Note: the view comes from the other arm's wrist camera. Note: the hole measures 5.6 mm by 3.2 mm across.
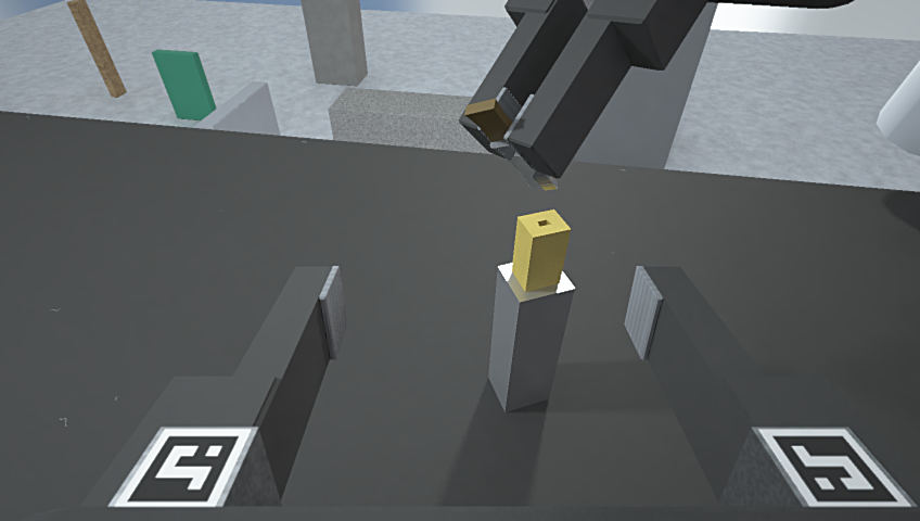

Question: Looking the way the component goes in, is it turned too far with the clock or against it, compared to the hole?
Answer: With it

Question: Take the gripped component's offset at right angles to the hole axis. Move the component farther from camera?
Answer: Yes

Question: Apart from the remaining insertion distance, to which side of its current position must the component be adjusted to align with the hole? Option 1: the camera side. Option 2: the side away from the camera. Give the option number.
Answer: 2

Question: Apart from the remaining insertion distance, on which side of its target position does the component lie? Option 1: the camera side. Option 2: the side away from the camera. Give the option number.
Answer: 1

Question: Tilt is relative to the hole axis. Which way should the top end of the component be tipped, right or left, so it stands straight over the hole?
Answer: It should be tipped right.

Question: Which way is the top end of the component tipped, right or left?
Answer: It's tipped left.

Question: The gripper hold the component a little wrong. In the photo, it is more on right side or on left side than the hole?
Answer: Right side

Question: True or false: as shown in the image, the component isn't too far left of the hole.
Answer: True

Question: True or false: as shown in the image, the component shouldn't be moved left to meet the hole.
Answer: False

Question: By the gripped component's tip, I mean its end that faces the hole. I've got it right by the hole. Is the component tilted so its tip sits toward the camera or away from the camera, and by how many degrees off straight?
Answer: Tip away from the camera, 32°

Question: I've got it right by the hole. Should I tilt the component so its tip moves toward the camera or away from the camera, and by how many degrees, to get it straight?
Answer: Tip toward the camera, 32°

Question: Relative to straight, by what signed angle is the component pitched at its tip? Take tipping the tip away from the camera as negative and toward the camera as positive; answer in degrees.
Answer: -32°
